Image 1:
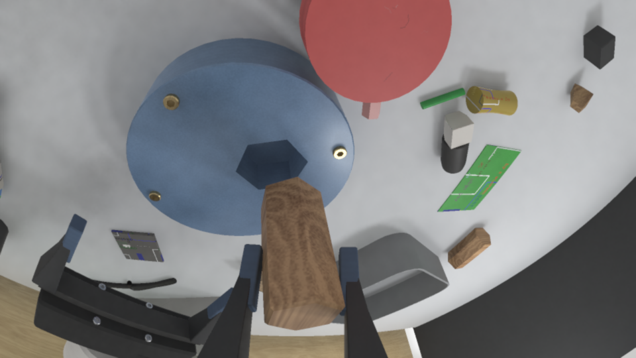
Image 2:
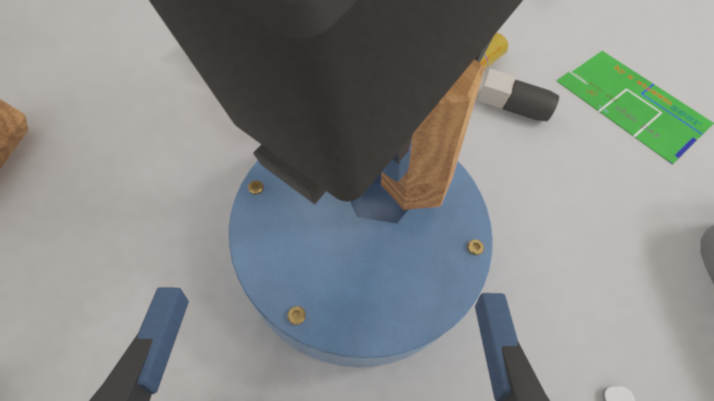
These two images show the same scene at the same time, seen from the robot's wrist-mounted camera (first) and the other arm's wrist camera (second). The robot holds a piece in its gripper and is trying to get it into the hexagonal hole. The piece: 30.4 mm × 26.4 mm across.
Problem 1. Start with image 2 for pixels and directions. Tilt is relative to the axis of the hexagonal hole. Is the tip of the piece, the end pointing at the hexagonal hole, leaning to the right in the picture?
Yes
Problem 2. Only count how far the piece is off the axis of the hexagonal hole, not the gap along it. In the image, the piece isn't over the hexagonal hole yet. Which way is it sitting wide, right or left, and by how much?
Right, 14 mm
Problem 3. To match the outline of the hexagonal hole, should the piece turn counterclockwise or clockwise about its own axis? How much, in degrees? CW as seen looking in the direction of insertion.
12.4° clockwise
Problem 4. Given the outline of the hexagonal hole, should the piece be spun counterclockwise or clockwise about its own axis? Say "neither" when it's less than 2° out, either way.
Clockwise
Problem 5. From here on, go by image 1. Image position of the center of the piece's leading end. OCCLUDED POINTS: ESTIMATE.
(290, 198)
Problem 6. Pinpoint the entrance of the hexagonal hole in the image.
(271, 166)
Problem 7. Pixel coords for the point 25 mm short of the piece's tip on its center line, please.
(294, 240)
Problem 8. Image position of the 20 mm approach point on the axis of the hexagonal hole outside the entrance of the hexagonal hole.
(274, 199)
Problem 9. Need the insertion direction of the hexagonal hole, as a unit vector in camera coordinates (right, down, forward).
[-0.18, -0.73, 0.66]
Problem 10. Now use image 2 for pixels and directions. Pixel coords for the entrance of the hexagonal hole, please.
(380, 190)
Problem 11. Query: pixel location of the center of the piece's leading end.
(416, 183)
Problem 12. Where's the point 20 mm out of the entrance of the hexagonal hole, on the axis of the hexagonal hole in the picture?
(386, 165)
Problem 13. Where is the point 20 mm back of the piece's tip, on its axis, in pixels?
(421, 154)
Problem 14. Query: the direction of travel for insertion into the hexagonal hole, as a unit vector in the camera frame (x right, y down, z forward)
[-0.06, 0.50, 0.86]
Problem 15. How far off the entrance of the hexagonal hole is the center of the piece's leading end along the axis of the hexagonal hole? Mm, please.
11 mm
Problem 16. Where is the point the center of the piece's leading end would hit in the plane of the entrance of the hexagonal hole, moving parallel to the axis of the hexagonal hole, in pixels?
(411, 196)
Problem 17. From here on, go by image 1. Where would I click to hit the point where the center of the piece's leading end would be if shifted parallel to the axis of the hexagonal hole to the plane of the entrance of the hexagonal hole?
(287, 182)
